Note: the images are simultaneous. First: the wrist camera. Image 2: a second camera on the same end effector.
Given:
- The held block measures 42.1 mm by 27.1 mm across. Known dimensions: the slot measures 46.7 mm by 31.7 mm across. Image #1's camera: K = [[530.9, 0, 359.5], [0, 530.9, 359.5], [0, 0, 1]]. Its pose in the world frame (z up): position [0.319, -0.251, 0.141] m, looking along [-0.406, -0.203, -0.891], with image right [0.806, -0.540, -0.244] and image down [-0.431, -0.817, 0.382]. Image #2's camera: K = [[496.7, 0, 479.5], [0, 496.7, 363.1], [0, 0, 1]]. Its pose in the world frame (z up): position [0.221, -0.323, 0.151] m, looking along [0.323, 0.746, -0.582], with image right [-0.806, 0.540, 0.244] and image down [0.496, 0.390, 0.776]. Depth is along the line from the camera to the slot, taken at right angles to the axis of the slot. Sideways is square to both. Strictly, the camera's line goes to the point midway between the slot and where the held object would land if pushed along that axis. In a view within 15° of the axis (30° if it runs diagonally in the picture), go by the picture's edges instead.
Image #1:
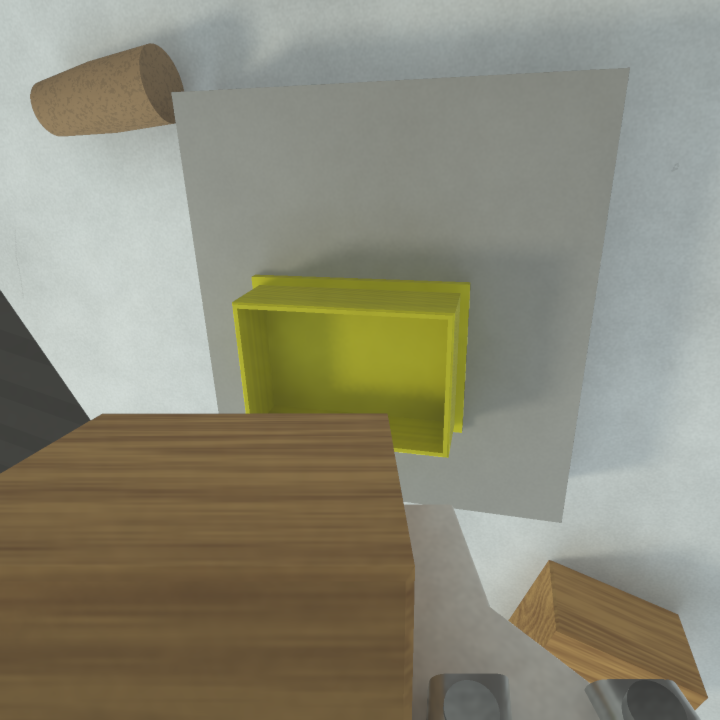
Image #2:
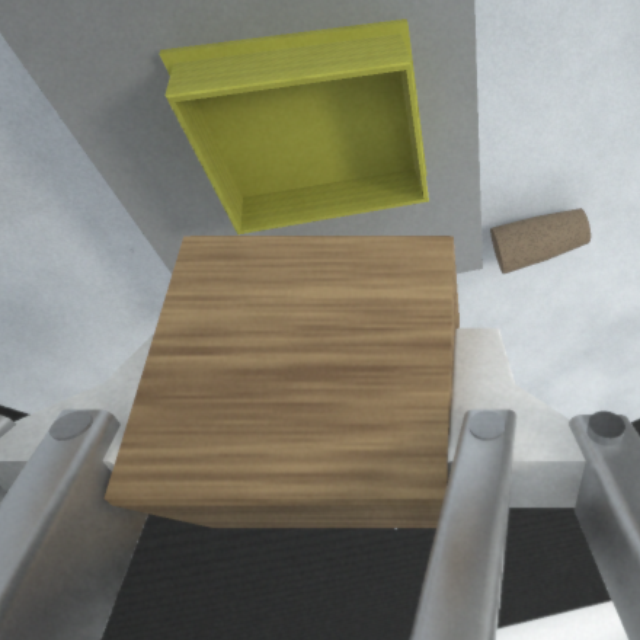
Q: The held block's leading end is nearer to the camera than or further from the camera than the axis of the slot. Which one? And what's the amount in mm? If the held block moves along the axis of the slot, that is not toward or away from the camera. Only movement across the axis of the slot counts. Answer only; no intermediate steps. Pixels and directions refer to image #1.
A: Further, 1.2 mm
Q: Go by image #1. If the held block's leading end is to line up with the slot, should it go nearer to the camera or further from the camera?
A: Nearer
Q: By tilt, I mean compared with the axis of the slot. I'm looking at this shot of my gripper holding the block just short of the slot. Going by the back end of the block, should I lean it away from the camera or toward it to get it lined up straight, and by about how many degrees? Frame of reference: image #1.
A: Away from the camera, 18°
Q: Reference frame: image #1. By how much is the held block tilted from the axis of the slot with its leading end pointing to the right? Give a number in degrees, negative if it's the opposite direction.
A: -5
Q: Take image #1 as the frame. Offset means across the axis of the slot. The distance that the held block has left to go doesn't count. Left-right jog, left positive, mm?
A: -1.8 mm
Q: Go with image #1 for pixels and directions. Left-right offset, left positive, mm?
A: 1.8 mm
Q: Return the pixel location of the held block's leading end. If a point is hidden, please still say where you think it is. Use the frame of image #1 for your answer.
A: (249,497)
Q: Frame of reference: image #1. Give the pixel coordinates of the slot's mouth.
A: (340,381)
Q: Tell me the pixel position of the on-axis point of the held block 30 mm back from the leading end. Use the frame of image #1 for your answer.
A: (186,631)
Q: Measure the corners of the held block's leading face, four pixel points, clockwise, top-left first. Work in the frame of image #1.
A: (109,416), (382,416), (380,573), (123,573)
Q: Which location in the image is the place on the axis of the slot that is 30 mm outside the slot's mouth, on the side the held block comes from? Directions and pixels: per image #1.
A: (292,453)
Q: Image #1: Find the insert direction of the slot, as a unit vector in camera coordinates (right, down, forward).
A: [0.24, -0.38, 0.89]
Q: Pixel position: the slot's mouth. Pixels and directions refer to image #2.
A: (316,157)
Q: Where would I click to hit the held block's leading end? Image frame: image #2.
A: (341,281)
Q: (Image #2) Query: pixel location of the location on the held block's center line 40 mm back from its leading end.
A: (310,508)
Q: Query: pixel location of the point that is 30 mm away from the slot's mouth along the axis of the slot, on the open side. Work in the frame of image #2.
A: (324,238)
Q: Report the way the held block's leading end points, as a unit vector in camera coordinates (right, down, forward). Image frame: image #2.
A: [0.00, -0.91, 0.41]
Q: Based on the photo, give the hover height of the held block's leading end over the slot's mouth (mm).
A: 42.9 mm
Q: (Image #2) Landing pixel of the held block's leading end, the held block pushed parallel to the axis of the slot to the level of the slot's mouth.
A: (326,155)
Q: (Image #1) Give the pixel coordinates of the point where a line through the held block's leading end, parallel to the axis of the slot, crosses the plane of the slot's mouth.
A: (331,380)
